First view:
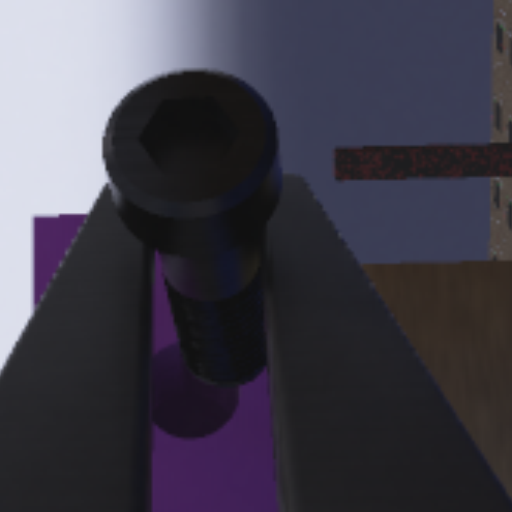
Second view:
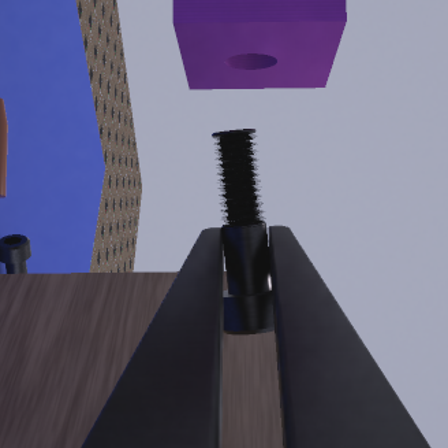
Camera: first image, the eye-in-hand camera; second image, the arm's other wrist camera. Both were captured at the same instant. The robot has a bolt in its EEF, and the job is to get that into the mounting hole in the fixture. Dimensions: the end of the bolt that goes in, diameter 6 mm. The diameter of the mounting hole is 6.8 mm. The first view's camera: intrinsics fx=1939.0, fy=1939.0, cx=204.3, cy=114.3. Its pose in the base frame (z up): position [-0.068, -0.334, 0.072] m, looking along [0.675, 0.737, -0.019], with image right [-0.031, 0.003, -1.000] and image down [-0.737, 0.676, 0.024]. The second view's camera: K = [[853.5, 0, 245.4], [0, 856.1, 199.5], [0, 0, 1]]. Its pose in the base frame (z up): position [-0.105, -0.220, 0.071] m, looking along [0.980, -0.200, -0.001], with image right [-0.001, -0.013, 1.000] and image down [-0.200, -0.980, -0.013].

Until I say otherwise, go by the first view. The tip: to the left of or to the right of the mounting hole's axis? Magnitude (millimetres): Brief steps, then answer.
Tip at [227, 347], mounting hole at [190, 389]
Gap along the axis ≈ 9.0 mm
Pushed straight in, it lands at [224, 383]
Its miss has a component of 34.7 px right
Scale that way ≈ 14.8 px/mm
Offset = 34.7 / 14.8 = 2.3 mm
Answer: 2.3 mm right

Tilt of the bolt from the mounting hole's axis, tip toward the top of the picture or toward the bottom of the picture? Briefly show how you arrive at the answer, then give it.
Tip at [227, 347]
20 mm back along its center line: [198, 188]
If it were straight, that would be at [234, 245]
The difference has a component of 59.7 px toward the top of the picture
At about 17.4 px/mm, that's 59.7 / 17.4 = 3.4 mm
Its tail end leans asin(3.4 / 20) = 10° that way, so its tip points toward the bottom of the picture
Answer: Down

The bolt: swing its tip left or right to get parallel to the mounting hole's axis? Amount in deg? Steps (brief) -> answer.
Tip at [227, 347]
20 mm back along its center line: [198, 188]
If it were straight, that would be at [234, 245]
The difference has a component of 35.6 px left
At about 18.44 px/mm, that's 35.6 / 18.44 = 1.9 mm
Its tail end leans asin(1.9 / 20) = 5° that way, so its tip points right
Answer: 5° left
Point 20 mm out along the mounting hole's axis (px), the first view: [190, 301]
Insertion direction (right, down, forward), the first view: [-0.01, 0.38, 0.92]
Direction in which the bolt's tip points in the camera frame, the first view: [0.09, 0.54, 0.84]
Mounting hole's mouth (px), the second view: [251, 61]
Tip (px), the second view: [233, 131]
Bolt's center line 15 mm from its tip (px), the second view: [246, 247]
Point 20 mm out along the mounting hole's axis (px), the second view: [253, 215]
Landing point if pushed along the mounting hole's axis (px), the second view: [233, 62]
